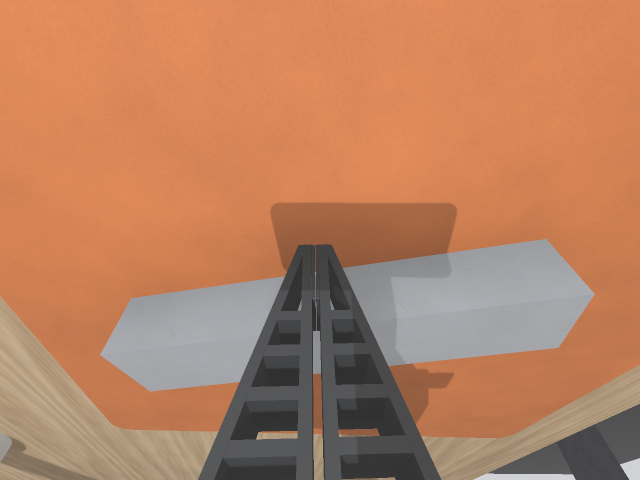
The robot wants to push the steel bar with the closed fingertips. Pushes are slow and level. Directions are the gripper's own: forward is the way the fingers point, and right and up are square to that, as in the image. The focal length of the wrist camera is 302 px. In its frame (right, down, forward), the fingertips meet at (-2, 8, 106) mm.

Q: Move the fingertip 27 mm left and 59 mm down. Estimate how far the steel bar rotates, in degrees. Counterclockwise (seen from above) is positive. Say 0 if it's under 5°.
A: 22

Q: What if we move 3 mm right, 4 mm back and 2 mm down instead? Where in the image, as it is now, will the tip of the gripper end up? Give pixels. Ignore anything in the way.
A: (323, 274)
